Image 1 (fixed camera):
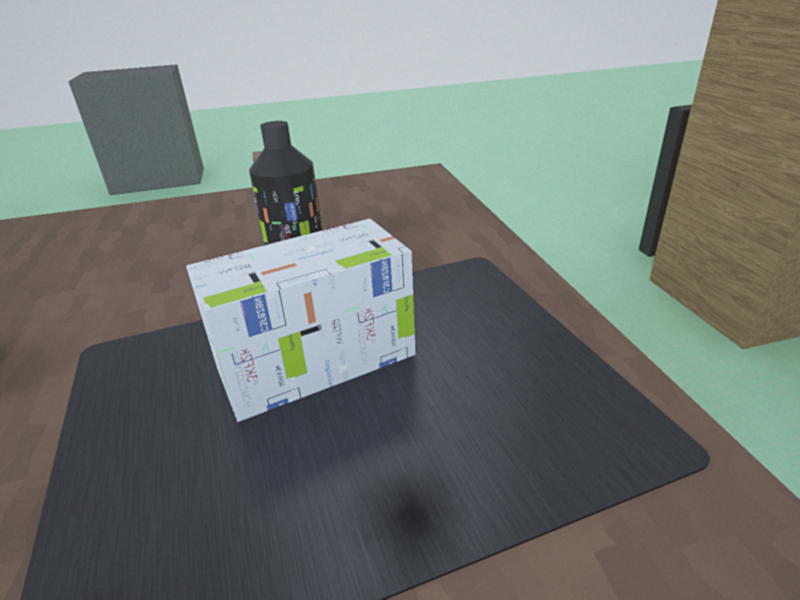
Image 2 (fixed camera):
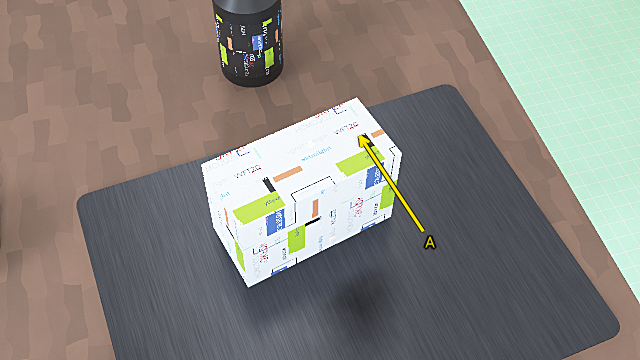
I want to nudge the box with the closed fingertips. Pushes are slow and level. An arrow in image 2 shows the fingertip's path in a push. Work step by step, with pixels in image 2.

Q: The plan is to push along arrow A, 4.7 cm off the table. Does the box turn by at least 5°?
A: Center of mass: [302, 192]
Path: [422, 230] to [360, 137]
Looking along the push, its line passes 7.5 cm right of the center of mass.
Pushing on the right turns it counterclockwise.
Answer: Yes
